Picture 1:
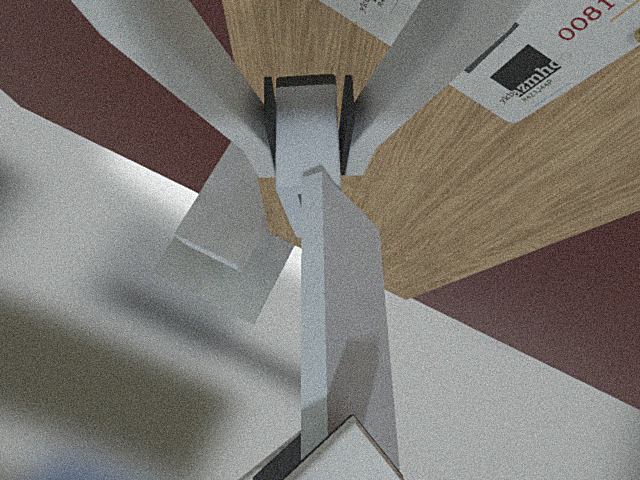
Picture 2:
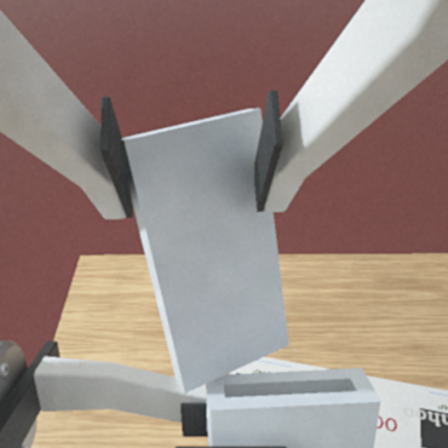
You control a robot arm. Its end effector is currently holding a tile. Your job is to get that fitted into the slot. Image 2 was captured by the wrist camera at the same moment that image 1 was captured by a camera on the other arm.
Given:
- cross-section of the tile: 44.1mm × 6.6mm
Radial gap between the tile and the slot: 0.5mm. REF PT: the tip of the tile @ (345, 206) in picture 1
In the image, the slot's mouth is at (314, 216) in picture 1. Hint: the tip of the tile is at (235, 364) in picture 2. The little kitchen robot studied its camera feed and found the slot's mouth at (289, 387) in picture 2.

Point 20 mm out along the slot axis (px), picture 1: (315, 268)
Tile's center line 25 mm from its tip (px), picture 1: (349, 280)
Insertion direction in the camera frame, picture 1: [-0.03, -0.97, 0.26]
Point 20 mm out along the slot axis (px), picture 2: (291, 337)
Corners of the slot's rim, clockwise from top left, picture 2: (223, 384), (350, 378), (357, 391), (224, 397)
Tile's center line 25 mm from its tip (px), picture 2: (224, 304)
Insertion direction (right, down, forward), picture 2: [0.04, 0.91, 0.41]
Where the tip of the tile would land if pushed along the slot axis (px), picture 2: (235, 371)
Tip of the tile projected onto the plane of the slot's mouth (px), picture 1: (344, 197)
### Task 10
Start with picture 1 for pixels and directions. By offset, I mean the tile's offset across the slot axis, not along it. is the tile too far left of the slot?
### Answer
no
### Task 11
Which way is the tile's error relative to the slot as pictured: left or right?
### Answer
Right
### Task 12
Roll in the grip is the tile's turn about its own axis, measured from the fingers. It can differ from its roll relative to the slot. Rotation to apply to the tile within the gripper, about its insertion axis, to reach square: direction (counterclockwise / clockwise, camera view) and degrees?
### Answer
clockwise, 25.6°
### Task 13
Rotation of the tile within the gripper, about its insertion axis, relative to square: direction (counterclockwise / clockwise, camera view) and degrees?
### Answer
counterclockwise, 25.6°
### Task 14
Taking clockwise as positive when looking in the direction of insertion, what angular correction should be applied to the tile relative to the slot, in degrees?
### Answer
25.6°
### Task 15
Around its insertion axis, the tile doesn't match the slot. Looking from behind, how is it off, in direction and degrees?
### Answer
Counter-clockwise by 25.6°
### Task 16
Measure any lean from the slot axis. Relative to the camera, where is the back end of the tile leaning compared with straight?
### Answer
Toward the camera
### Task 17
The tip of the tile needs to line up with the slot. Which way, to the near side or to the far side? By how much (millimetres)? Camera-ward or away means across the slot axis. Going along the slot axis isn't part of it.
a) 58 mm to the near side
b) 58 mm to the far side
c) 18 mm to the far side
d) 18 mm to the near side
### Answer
c
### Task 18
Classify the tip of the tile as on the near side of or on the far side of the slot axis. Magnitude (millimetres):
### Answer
18 mm to the near side
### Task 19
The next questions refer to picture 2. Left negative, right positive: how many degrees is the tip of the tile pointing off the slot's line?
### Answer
8.0°
